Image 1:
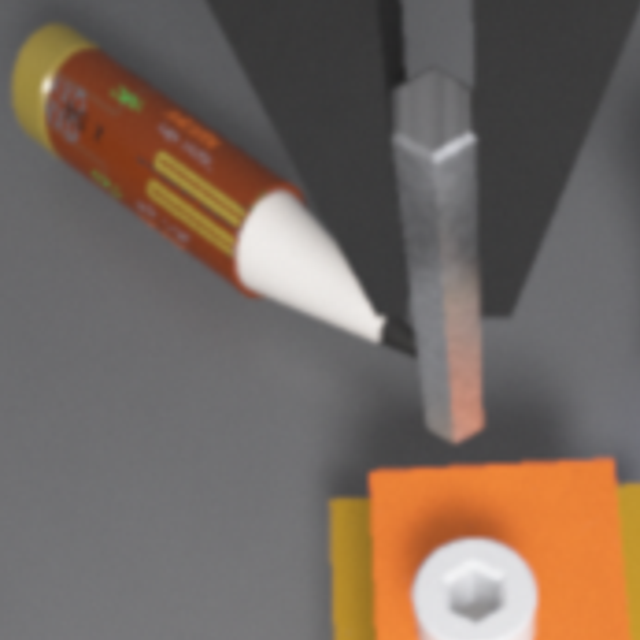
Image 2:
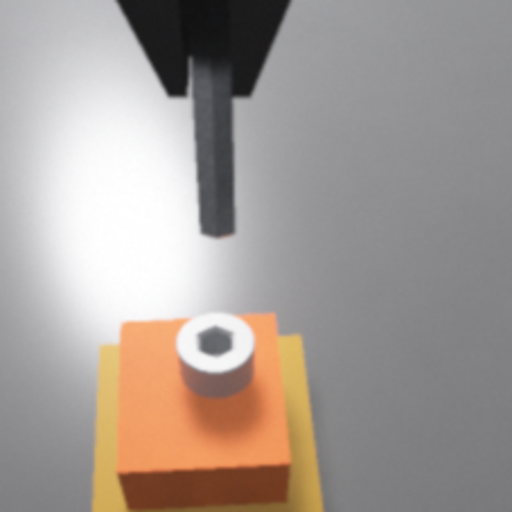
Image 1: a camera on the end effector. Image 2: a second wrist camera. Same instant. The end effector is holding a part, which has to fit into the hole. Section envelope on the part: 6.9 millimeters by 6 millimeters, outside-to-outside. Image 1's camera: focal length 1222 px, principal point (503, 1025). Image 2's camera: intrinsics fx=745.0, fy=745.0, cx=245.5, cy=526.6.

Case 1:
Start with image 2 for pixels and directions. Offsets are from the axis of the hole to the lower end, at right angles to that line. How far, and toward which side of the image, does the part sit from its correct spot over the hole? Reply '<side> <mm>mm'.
right 1mm
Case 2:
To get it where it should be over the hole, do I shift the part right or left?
left
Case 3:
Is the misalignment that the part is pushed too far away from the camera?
No
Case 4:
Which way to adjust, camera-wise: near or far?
Far.
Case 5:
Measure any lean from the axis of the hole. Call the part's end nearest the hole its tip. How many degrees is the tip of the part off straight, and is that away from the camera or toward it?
15.0°, toward the camera
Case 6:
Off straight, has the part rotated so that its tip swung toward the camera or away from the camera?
Toward the camera
